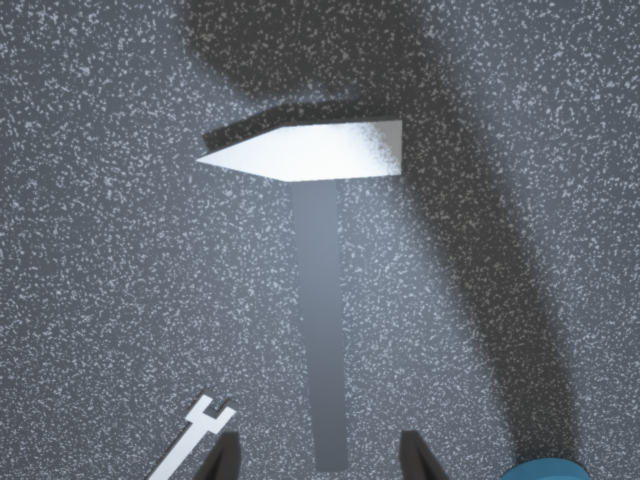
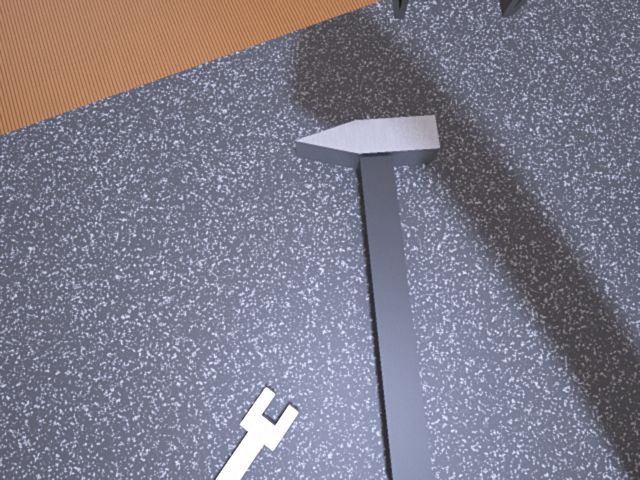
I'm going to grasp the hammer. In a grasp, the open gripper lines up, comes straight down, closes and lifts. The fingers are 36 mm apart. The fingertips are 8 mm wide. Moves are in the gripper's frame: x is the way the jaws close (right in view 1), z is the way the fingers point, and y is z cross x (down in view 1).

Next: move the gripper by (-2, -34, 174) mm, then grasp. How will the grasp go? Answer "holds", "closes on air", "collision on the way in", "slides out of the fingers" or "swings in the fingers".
collision on the way in

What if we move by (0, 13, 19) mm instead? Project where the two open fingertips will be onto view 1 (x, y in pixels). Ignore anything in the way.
(256, 421) and (383, 420)

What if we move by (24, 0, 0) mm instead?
(345, 444) and (504, 442)

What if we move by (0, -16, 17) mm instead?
(247, 338) and (391, 337)

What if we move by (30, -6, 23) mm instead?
(363, 355) and (494, 354)

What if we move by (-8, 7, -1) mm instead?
(206, 471) and (362, 470)

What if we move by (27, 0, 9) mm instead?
(355, 412) and (500, 411)
